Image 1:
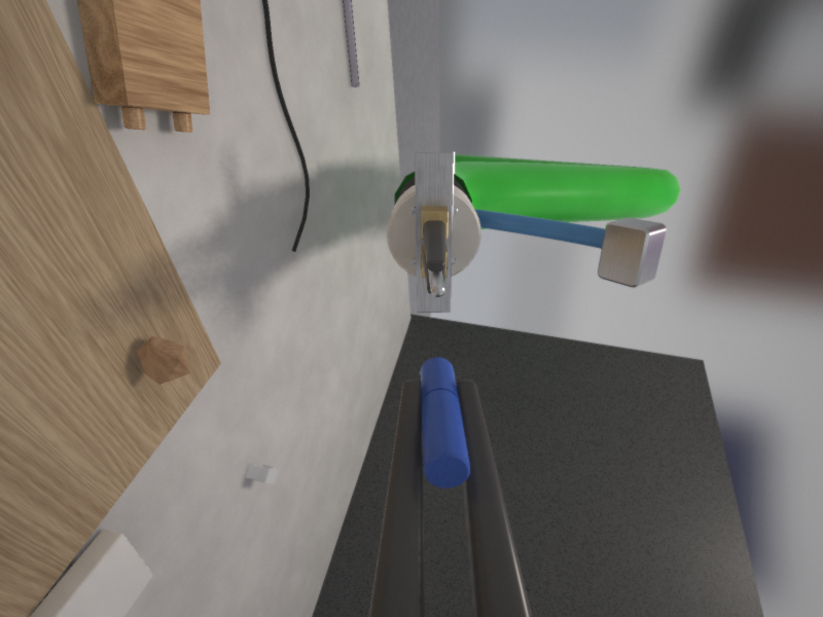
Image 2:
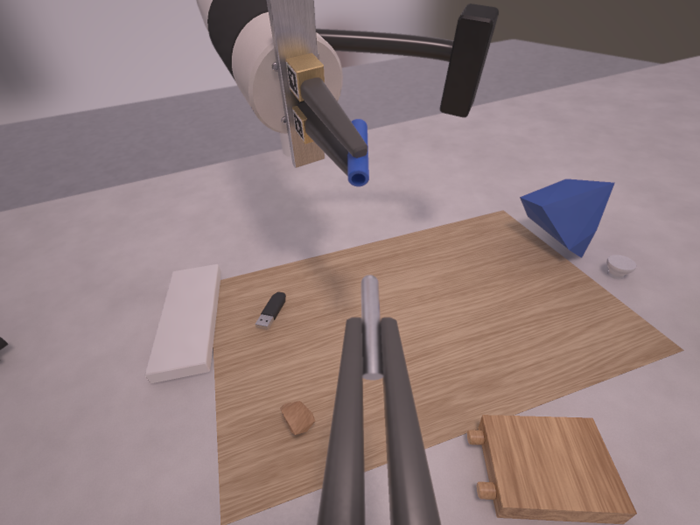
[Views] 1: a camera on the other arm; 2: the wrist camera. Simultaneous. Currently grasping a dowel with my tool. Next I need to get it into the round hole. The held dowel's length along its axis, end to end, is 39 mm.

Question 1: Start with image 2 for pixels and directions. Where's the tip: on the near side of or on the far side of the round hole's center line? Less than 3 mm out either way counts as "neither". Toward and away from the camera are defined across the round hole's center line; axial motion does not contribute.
Near side

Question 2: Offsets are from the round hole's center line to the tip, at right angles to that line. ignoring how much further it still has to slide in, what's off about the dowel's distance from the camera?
it's too close

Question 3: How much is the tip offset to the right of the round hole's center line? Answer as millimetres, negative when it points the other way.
+3.9

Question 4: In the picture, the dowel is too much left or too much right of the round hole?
Too much right

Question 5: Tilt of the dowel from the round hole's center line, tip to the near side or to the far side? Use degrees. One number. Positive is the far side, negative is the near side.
0
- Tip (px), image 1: (438, 292)
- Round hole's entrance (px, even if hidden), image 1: (436, 371)
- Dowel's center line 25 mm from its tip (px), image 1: (435, 274)
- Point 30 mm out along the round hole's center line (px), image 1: (432, 329)
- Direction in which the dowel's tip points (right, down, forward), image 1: [0.01, 0.40, -0.92]
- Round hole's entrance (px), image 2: (358, 179)
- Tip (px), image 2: (369, 276)
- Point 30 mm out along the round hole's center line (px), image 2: (358, 224)
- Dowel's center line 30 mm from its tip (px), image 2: (371, 351)
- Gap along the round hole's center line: 60.1 mm
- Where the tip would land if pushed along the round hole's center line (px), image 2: (366, 172)
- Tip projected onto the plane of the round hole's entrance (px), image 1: (449, 360)

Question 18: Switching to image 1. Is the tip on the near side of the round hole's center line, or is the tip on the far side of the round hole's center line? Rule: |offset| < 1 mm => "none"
Near side

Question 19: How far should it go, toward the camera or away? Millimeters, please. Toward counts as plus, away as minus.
-3.2 mm
